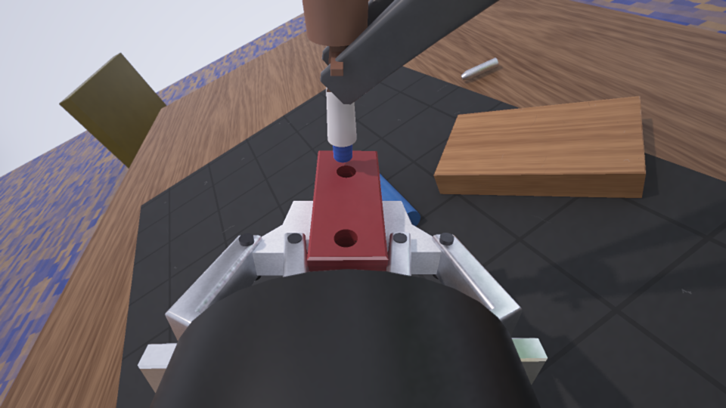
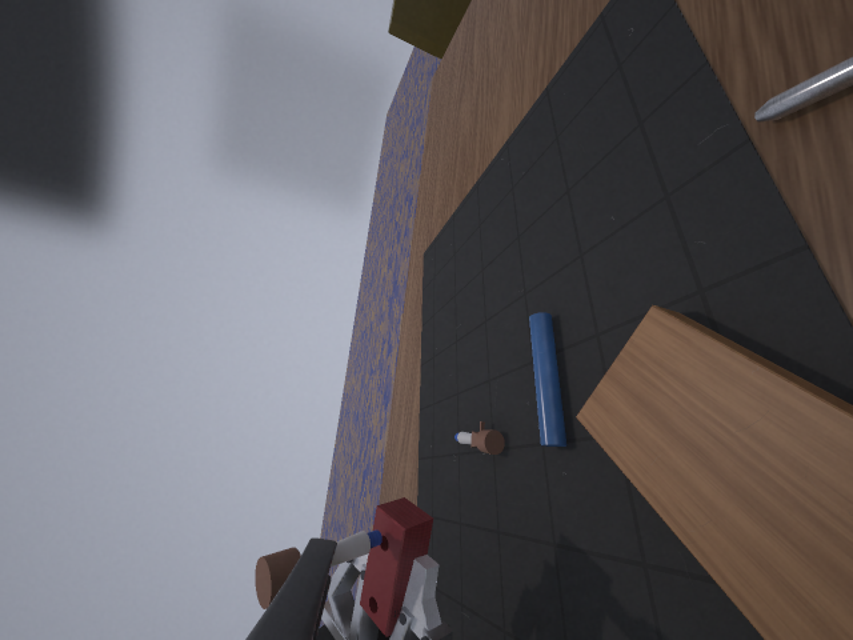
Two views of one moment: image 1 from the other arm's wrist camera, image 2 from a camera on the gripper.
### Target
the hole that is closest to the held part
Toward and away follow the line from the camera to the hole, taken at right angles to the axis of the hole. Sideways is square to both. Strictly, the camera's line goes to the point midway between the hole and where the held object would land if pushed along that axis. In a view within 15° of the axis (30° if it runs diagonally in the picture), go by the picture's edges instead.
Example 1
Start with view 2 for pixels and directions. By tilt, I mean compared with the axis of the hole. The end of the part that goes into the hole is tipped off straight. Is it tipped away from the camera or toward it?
toward

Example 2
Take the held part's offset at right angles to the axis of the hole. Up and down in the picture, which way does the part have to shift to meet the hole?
Down
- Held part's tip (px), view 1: (343,157)
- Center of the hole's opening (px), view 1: (346,171)
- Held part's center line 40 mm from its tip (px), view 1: (337,45)
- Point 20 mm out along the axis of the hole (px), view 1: (346,123)
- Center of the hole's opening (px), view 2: (384,543)
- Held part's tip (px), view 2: (378,537)
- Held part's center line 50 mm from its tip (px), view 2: (278,576)
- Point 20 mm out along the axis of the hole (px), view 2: (351,556)
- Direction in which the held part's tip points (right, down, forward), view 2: [0.73, 0.10, 0.67]
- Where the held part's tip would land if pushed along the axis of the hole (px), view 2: (383,534)
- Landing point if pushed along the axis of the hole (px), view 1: (343,165)
